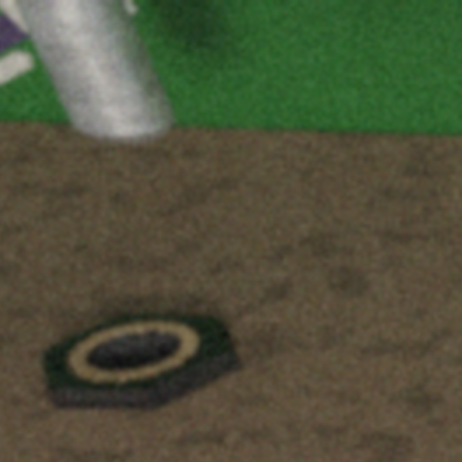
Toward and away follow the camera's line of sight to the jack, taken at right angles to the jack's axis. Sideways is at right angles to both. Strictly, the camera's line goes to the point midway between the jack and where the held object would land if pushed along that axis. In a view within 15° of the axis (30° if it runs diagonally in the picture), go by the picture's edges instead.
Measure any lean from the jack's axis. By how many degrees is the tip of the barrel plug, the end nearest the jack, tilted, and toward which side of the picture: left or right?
6° to the left
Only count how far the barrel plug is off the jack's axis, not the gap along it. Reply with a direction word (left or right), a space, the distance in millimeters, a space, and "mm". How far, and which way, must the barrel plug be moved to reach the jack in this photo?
left 6.8 mm
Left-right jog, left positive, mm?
6.8 mm
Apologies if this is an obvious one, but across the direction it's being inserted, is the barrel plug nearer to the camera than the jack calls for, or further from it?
further
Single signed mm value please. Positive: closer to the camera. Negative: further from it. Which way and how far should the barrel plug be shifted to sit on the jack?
1.3
